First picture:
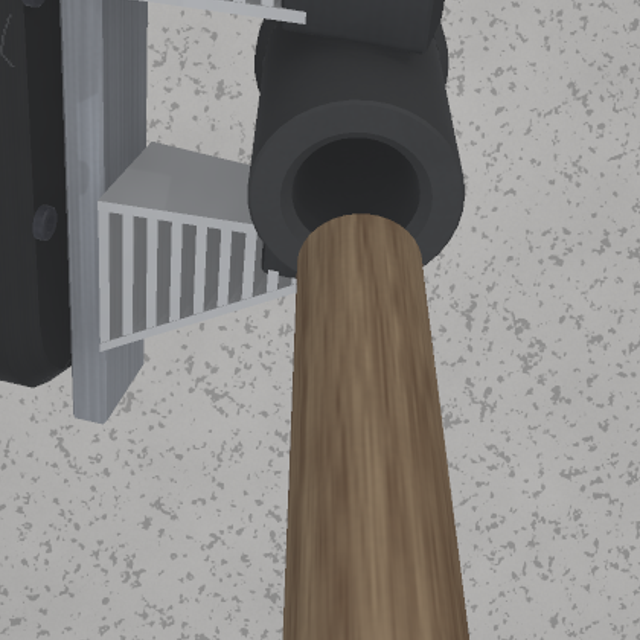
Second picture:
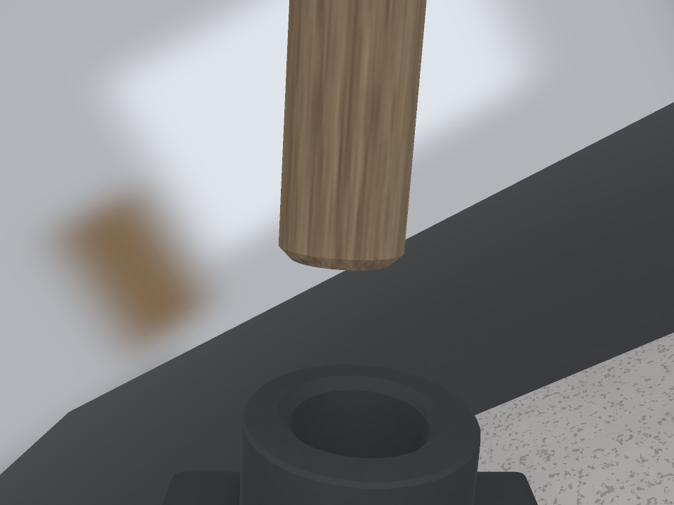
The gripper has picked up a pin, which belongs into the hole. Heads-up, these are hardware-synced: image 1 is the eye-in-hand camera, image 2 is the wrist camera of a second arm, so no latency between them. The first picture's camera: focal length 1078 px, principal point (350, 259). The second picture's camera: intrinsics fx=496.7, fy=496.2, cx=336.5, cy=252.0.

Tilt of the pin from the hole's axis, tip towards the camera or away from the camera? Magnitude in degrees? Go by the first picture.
1° towards
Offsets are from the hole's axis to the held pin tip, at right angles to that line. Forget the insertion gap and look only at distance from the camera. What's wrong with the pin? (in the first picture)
Too close to the camera.
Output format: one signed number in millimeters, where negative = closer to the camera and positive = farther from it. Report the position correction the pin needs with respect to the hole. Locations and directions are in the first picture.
3.1
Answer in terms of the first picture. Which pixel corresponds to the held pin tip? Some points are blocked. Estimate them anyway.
(359, 259)
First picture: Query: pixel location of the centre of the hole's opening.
(356, 200)
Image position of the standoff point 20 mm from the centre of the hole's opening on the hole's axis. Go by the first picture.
(359, 295)
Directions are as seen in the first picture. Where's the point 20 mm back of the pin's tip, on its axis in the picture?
(364, 382)
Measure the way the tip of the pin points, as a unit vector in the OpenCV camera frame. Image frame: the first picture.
[-0.02, -0.57, 0.82]
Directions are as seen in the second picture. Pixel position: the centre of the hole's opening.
(360, 410)
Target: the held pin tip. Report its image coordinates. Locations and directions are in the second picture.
(340, 259)
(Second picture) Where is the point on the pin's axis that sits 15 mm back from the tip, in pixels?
(350, 117)
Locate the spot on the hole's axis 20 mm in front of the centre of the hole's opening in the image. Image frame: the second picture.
(370, 239)
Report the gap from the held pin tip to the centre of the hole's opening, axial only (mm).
17.7
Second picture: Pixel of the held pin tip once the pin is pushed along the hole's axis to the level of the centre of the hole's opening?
(333, 410)
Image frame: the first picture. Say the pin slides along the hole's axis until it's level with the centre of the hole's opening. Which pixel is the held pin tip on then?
(356, 178)
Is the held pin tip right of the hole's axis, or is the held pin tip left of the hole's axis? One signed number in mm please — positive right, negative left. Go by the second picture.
-3.1
